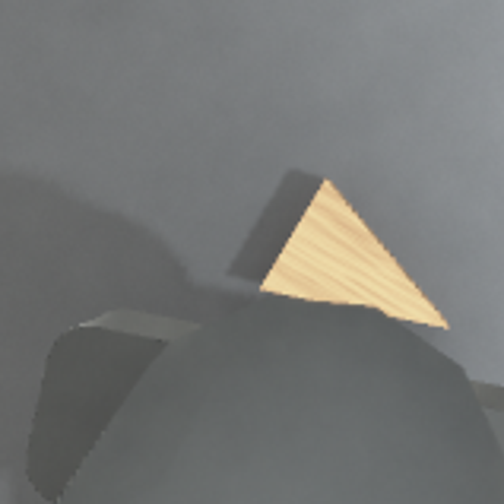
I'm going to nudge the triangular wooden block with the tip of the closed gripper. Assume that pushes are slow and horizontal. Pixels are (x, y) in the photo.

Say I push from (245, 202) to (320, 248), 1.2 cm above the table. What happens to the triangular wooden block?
It slides along with almost no turn.
